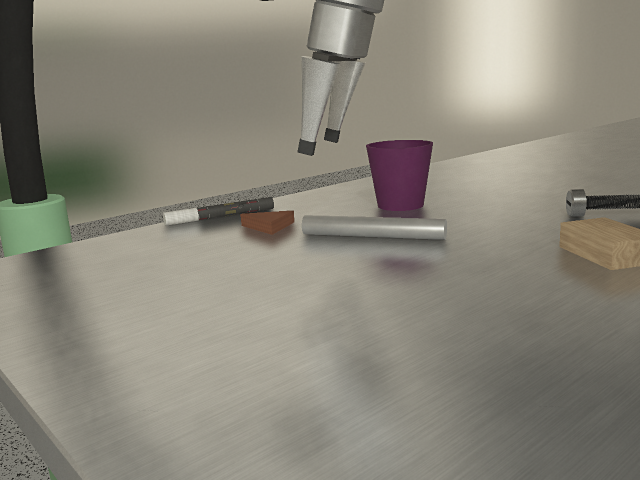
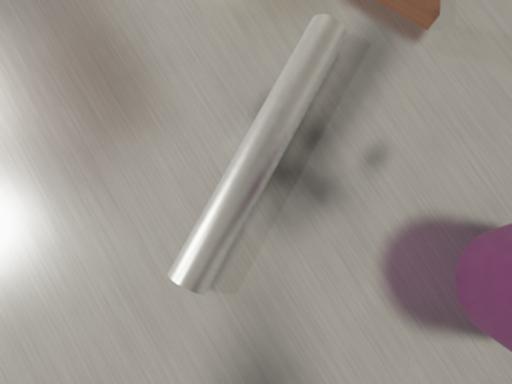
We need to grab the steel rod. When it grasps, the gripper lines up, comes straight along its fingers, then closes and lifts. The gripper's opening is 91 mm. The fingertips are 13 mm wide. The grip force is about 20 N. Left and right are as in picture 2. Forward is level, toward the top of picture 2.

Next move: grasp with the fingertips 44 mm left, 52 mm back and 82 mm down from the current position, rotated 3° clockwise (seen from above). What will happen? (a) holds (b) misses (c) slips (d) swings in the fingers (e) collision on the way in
a
